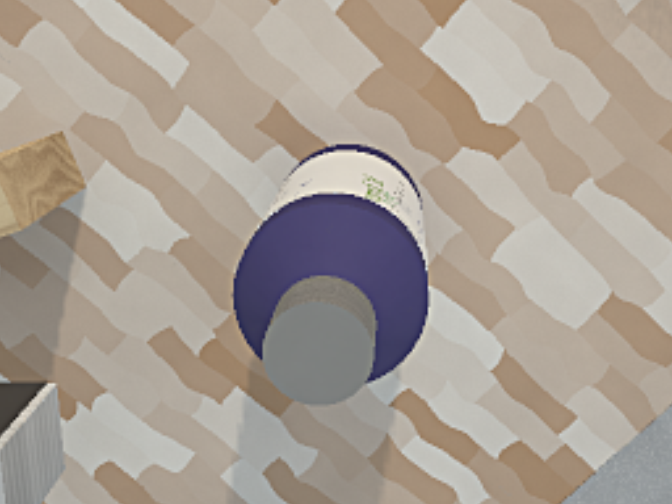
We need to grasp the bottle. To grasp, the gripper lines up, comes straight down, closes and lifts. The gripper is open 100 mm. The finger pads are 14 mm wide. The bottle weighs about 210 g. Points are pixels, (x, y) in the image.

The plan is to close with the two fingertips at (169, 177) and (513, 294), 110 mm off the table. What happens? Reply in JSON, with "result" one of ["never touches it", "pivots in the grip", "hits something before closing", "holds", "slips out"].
{"result": "slips out"}
